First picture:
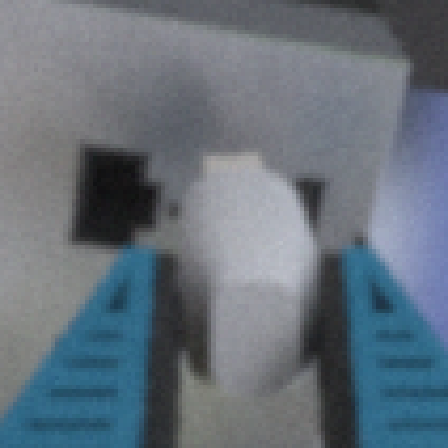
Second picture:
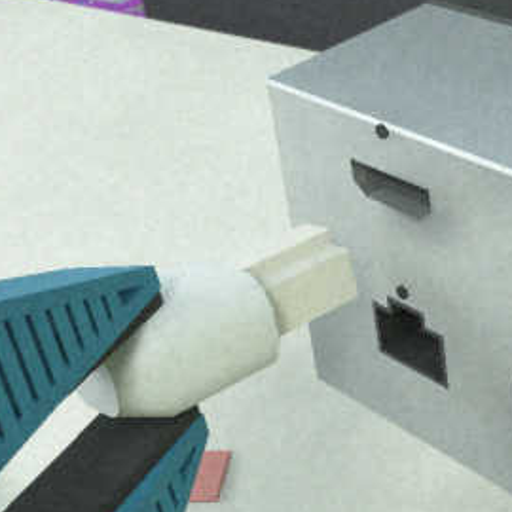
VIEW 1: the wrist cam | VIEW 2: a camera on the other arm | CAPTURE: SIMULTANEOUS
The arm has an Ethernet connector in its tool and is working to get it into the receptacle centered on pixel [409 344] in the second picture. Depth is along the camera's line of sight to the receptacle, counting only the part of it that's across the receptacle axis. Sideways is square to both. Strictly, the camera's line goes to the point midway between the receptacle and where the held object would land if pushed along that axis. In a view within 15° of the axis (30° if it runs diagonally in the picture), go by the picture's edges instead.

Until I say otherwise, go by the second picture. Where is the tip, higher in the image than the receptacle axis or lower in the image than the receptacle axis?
higher

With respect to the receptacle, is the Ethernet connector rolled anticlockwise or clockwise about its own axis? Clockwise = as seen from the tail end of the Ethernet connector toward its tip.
anticlockwise

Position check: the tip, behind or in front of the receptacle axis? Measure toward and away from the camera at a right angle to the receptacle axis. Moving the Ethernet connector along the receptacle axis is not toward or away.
in front

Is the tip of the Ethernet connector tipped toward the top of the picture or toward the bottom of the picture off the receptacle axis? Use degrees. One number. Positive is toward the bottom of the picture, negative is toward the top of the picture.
3

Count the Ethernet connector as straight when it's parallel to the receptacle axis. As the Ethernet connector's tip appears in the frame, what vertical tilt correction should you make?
Tip tilted up

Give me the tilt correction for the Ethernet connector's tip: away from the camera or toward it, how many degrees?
Toward the camera, 3°

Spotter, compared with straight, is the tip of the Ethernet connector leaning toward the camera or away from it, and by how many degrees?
Away from the camera, 3°
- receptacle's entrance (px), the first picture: (108, 199)
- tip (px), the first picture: (231, 201)
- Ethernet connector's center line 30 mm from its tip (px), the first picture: (250, 310)
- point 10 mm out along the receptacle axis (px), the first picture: (98, 226)
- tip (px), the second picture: (326, 264)
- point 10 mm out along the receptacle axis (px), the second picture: (356, 379)
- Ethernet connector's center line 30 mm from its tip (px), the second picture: (134, 358)
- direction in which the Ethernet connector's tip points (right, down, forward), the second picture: [0.75, -0.35, 0.56]
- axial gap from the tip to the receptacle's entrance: 8.0 mm
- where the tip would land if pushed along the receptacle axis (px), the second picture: (371, 238)
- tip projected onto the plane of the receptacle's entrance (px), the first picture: (232, 180)

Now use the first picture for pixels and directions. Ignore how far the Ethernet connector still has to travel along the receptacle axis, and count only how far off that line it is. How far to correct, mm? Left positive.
14.9 mm
